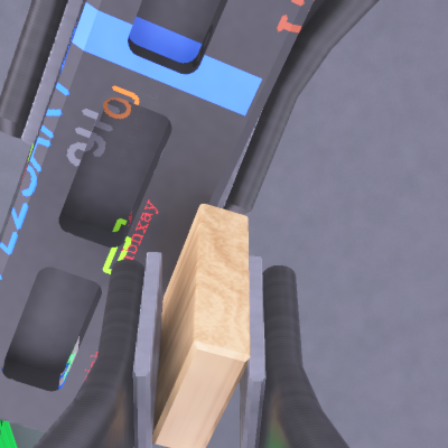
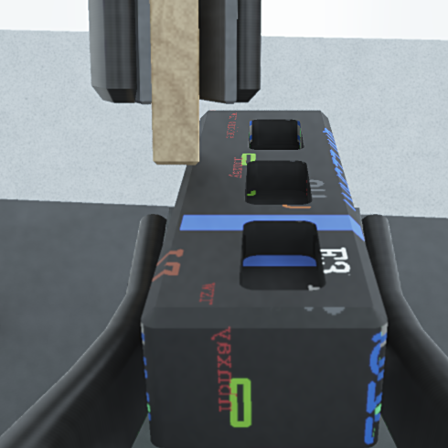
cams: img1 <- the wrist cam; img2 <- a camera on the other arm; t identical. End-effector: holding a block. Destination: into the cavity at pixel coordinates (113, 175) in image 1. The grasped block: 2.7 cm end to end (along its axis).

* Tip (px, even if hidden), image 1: (204,257)
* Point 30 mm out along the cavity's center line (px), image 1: (108,293)
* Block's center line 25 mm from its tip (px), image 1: (198,392)
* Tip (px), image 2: (177,158)
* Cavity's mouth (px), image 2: (277,180)
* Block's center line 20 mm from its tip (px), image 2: (175,15)
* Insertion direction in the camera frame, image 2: [0.00, 0.90, 0.44]
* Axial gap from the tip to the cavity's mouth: 1.6 mm
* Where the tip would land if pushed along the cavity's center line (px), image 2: (177,168)
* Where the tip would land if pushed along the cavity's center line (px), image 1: (203,252)
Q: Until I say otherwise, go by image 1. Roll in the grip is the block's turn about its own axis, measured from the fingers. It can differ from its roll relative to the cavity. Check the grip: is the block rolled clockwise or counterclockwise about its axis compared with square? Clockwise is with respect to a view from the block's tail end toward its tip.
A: Clockwise
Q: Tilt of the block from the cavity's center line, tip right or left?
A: Right
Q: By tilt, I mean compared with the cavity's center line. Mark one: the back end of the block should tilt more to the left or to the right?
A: right
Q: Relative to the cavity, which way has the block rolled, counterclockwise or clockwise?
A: Counterclockwise
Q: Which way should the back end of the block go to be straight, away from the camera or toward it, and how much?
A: Toward the camera, 9 degrees.
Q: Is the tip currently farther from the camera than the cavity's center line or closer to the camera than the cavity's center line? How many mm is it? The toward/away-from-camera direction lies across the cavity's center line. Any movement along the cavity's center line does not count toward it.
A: Farther, 11.3 mm
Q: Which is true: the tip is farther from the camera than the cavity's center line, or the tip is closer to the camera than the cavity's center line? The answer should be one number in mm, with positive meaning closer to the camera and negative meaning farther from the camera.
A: -11.3
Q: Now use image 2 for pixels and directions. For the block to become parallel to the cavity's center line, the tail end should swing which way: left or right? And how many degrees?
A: Left, 1 degree
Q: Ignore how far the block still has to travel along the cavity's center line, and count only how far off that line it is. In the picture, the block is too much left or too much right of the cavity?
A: Too much left
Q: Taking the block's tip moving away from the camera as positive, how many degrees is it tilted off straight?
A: -10°
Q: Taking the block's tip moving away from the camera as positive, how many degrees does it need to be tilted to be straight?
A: 10°
